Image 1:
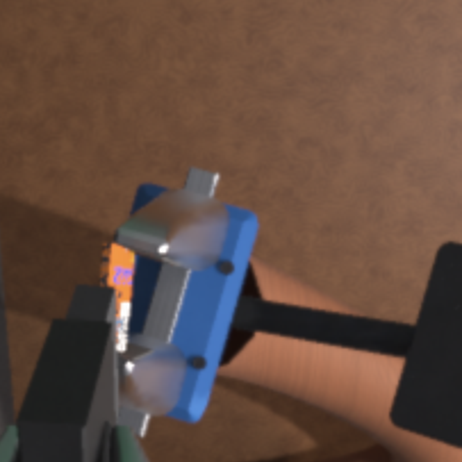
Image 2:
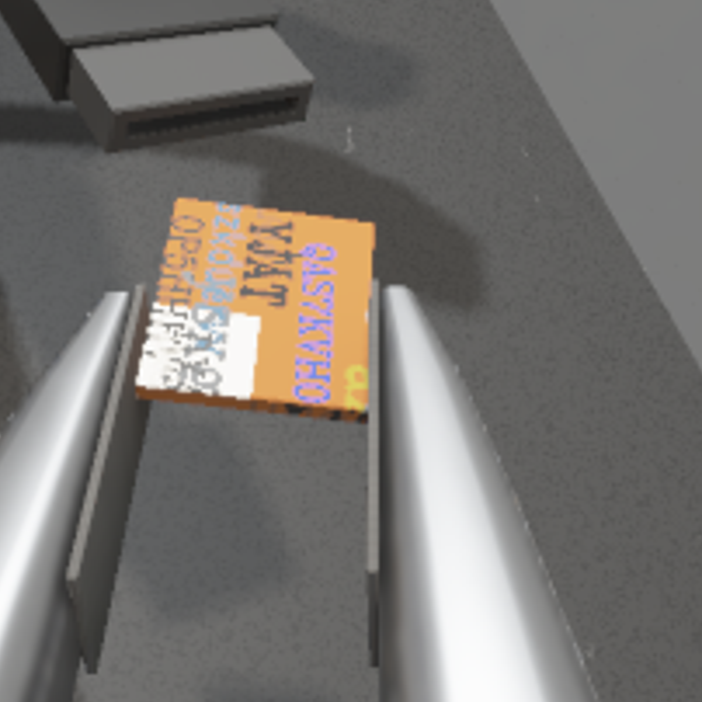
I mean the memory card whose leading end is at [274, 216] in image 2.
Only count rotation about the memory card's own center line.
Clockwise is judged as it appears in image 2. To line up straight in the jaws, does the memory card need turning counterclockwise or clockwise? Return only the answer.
counterclockwise
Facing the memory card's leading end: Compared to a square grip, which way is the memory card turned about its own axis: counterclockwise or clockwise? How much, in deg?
counterclockwise, 10 degrees
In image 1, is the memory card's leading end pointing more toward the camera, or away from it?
toward
